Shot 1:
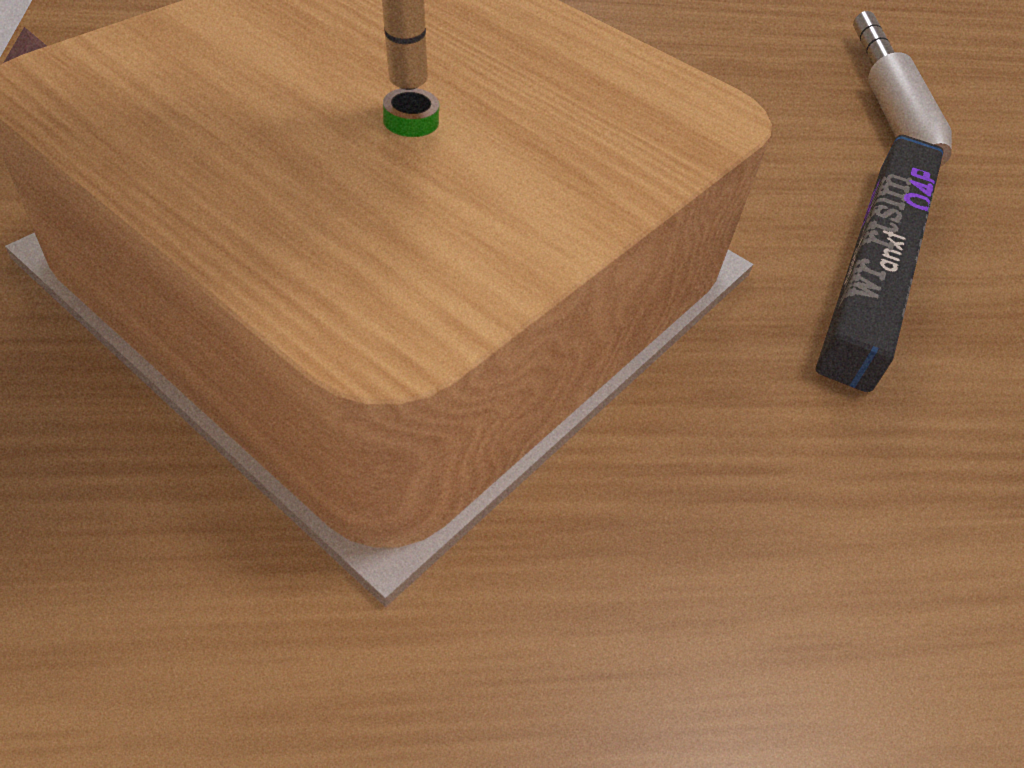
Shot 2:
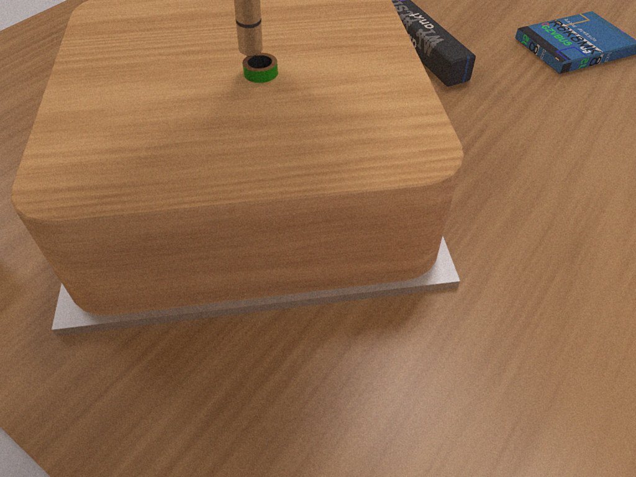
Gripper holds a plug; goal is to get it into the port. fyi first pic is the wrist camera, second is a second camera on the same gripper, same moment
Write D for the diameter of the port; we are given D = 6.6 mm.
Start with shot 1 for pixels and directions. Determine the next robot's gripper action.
Tilt the plug's tail end 3.6° to the right and 6.2° away from the viewer, pivoting on its leading end. Move the plug 2.4 mm toward the viewer. Then push it straight in.
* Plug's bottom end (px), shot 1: (408, 81)
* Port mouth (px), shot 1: (411, 103)
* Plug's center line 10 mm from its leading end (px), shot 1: (404, 25)
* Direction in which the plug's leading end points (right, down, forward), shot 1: [-0.04, 0.56, 0.83]
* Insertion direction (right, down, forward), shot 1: [-0.10, 0.64, 0.76]
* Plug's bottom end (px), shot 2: (250, 51)
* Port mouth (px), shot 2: (259, 61)
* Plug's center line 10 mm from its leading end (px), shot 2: (248, 16)
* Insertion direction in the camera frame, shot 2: [0.01, 0.65, 0.76]
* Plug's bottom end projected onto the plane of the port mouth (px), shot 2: (251, 59)
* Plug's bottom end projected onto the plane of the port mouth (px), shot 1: (408, 94)
